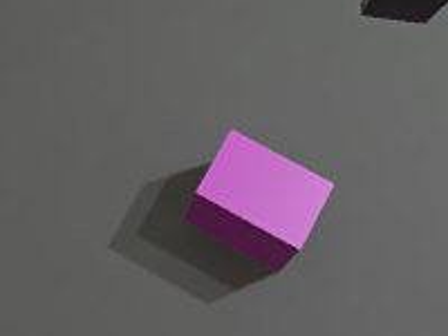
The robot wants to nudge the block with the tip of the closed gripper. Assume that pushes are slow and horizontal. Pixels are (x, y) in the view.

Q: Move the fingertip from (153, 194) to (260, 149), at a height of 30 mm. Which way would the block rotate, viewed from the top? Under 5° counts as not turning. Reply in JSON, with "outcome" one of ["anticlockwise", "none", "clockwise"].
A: {"outcome": "clockwise"}
